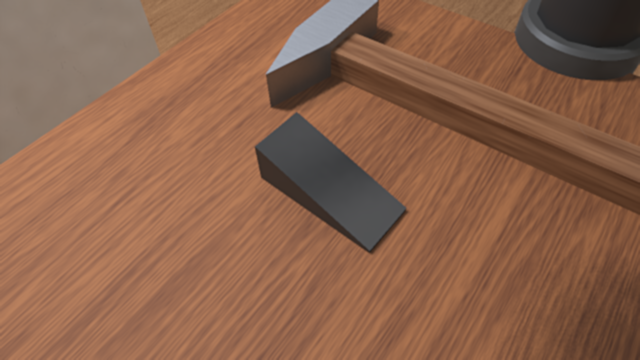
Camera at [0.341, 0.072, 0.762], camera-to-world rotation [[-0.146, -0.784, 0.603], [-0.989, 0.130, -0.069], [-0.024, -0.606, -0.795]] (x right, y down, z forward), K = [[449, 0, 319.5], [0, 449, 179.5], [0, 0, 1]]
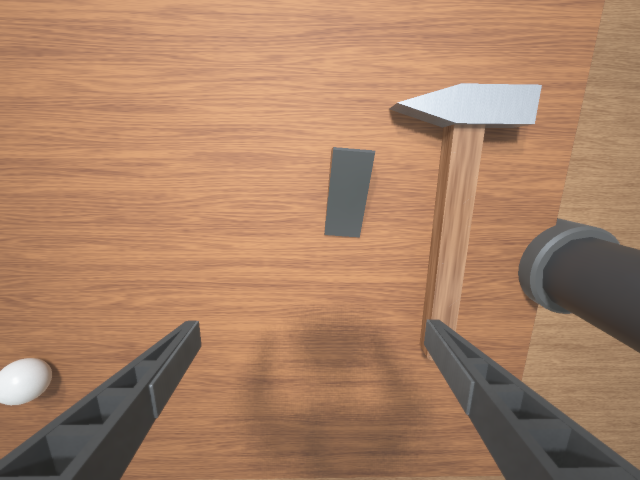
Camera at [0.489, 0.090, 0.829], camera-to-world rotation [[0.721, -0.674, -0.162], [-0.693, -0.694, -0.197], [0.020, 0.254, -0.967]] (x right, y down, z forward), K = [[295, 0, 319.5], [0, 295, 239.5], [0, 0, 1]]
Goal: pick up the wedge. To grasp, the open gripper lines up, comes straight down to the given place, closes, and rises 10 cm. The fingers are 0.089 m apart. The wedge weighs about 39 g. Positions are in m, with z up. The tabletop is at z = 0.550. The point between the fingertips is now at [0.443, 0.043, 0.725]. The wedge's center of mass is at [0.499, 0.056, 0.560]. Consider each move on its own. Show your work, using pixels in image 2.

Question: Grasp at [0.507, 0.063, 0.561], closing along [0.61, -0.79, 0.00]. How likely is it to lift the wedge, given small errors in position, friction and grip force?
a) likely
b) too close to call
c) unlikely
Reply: Open fingertips: [300, 162] and [399, 177]
Their height above the table: 0.011 m
Way in: clear.
The fingers overlap it by 0.014 m from their tips.
Width at the pads: 0.034 m
Once gripped, the pads press on it head-on.
Weight: about 39 g
Center of mass: [348, 183], 0.012 m horizontally from the middle of where it's gripped
The pads can hold that.
Answer: a

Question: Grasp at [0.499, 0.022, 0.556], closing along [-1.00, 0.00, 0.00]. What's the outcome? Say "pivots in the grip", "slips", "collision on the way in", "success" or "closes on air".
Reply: Open fingertips: [337, 241] and [409, 176]
Their height above the table: 0.006 m
Way in: clear.
The fingers overlap it by 0.005 m from their tips.
They meet a corner or a slope.
That's too steep for friction to hold.
Answer: slips

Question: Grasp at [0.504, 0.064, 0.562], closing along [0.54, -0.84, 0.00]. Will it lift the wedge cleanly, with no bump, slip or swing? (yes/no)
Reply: Open fingertips: [297, 159] and [394, 183]
Their height above the table: 0.012 m
Way in: clear.
The fingers overlap it by 0.013 m from their tips.
Width at the pads: 0.036 m
Once gripped, the pads press on it about 10° from head-on.
Weight: about 39 g
Center of mass: [348, 183], 0.010 m horizontally from the middle of where it's gripped
The pads can hold that.
Answer: yes
